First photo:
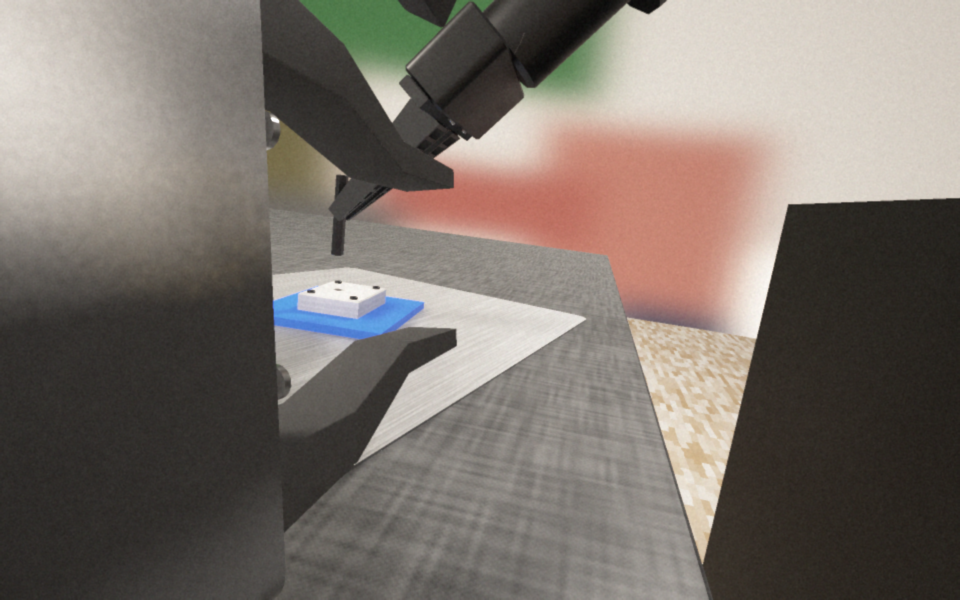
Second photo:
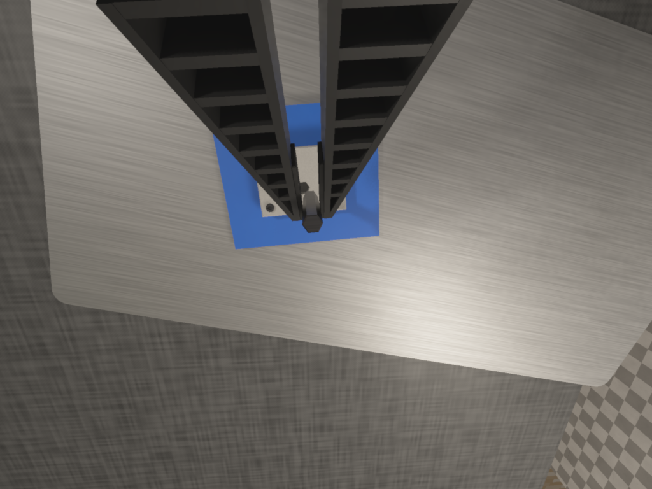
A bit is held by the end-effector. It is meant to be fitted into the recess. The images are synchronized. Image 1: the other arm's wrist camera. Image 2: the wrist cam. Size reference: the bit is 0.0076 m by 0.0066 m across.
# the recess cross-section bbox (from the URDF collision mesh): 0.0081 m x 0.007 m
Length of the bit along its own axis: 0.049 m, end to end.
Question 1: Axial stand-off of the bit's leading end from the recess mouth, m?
0.0226 m
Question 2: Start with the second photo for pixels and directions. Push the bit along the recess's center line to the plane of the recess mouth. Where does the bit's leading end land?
(309, 189)
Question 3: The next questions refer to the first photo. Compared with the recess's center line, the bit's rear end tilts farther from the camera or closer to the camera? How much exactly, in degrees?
0°
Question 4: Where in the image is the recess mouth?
(339, 289)
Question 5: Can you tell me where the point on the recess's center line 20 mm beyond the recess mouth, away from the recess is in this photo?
(341, 259)
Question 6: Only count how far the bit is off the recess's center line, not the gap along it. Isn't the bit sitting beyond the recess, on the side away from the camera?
No
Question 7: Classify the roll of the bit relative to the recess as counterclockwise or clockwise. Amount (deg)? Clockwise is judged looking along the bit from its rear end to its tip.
Clockwise, 1°
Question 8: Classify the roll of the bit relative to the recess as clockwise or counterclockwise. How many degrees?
Clockwise, 1°
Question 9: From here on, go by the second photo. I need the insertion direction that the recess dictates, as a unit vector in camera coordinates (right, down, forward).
[-0.06, -0.34, 0.94]
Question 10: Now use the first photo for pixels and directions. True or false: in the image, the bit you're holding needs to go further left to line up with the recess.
False
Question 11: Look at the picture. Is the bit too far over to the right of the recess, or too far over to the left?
left
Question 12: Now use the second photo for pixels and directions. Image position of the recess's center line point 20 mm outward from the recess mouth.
(302, 194)
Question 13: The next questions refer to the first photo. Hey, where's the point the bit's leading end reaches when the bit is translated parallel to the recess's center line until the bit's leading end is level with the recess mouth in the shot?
(334, 290)
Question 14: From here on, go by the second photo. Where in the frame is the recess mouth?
(303, 188)
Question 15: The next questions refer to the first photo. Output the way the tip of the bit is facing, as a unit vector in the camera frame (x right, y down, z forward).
[-0.12, 0.97, 0.20]
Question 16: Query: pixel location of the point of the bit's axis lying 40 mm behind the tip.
(341, 190)
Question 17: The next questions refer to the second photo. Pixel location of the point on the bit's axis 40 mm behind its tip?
(312, 217)
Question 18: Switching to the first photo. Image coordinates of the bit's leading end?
(337, 255)
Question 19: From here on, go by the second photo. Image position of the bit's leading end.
(310, 197)
